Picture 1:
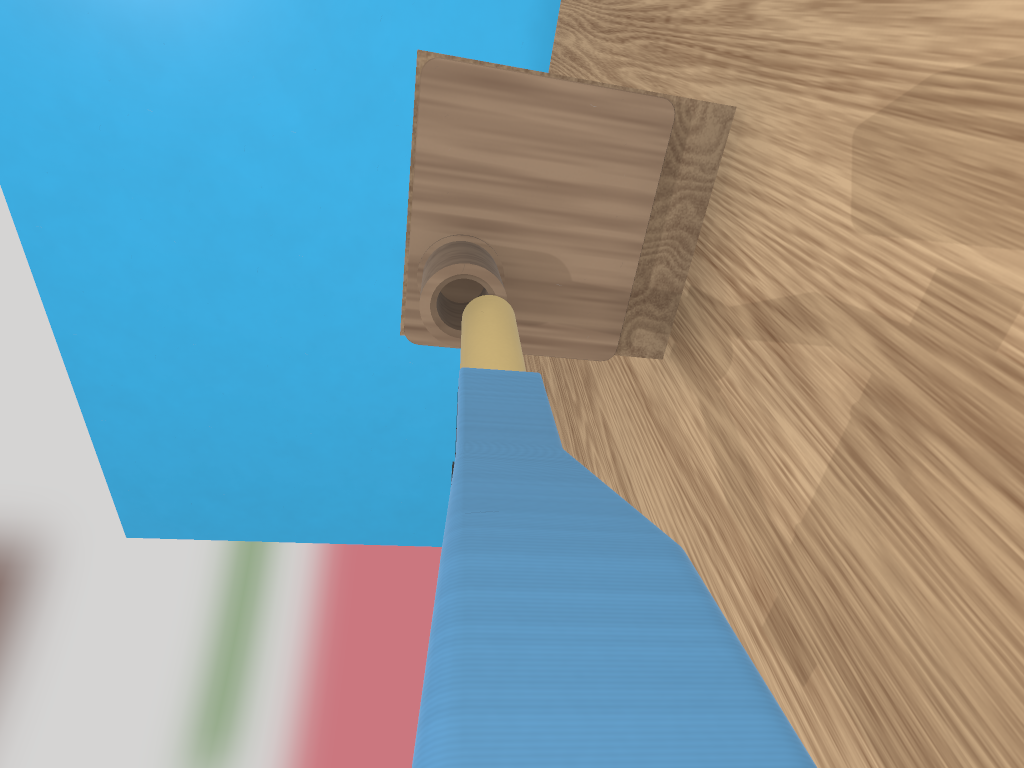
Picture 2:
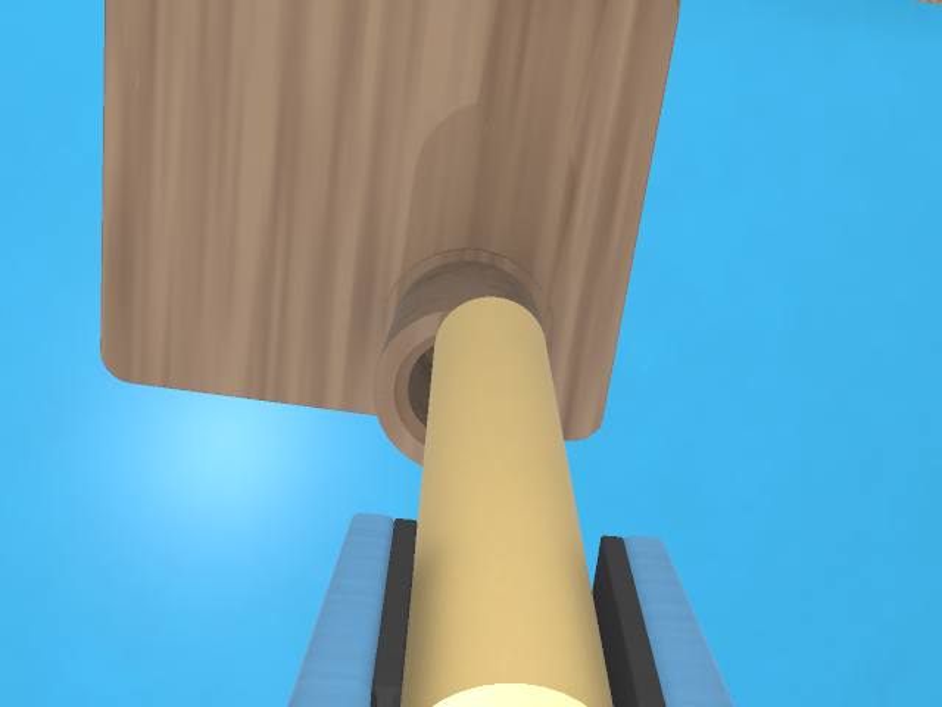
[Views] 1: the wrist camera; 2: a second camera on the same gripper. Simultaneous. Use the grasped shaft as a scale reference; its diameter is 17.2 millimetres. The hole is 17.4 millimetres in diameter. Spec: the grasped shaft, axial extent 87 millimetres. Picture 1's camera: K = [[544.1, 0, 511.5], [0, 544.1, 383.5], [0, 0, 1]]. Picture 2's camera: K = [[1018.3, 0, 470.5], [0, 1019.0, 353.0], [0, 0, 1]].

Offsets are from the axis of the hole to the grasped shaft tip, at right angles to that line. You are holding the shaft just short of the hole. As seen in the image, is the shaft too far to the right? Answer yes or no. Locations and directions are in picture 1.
Yes
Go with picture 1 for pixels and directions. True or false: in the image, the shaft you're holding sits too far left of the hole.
False
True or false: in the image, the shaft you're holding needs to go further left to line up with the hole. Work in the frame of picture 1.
True
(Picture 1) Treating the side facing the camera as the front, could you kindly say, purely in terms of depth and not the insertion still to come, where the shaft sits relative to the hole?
Behind it
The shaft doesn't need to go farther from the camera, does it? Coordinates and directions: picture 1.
No, it doesn't.
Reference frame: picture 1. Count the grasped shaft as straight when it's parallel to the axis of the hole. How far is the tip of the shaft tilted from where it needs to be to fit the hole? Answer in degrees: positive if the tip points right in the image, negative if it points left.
+3°
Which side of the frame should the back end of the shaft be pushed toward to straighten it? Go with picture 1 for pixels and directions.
Right
